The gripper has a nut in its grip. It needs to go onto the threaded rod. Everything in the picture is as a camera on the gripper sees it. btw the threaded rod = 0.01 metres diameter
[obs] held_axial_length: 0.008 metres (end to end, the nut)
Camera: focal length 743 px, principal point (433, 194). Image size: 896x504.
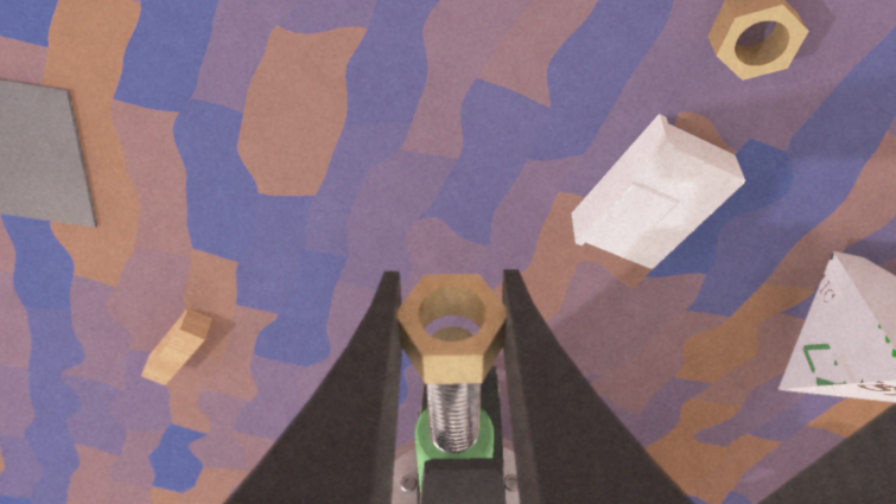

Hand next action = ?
It's lined up and straight, so push it straight on.
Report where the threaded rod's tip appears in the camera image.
(452, 348)
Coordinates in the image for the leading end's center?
(452, 342)
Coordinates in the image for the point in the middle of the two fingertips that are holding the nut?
(451, 301)
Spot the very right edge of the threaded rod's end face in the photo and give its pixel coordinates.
(480, 348)
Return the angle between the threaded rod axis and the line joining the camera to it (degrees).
32.8 degrees
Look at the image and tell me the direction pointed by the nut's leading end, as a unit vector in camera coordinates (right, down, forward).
[0.03, 0.70, 0.71]
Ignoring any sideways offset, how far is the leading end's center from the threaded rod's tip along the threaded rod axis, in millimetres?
1.6 mm
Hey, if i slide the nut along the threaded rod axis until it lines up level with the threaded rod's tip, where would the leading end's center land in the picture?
(452, 347)
